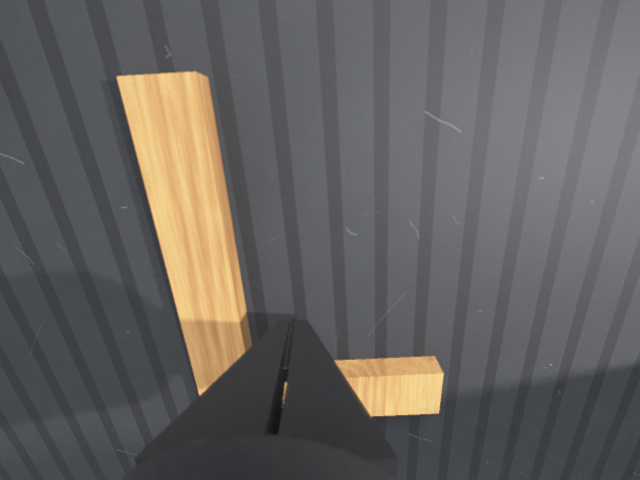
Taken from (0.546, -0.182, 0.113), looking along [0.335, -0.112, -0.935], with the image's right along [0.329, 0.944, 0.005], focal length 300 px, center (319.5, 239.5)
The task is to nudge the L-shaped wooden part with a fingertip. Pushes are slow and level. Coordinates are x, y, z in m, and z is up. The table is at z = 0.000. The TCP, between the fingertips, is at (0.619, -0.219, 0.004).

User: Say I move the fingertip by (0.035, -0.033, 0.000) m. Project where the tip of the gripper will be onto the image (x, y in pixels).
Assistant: (255, 400)

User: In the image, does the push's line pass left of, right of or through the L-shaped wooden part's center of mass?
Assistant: Right of it

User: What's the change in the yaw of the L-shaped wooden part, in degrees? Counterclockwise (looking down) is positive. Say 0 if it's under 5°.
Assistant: -6
